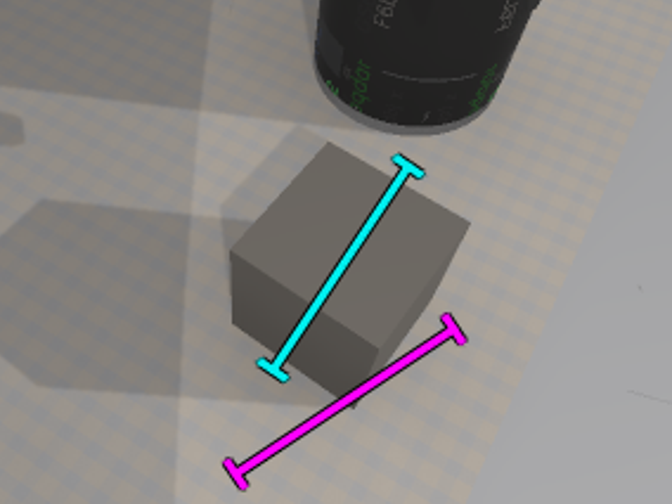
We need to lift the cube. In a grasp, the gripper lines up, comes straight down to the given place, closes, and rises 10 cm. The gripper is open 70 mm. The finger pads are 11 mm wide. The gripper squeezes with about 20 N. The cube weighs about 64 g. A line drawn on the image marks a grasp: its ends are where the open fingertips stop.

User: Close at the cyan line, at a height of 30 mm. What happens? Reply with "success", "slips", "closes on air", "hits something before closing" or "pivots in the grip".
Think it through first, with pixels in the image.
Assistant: Open fingertips: [272, 370] and [408, 166]
Way in: clear.
The fingers overlap it by 11 mm from their tips.
Width at the pads: 41 mm
Once gripped, the pads press on it about 5° from head-on.
Weight: about 64 g
Center of mass: [341, 277], 0 mm horizontally from the middle of where it's gripped
The pads can hold that.
Answer: success
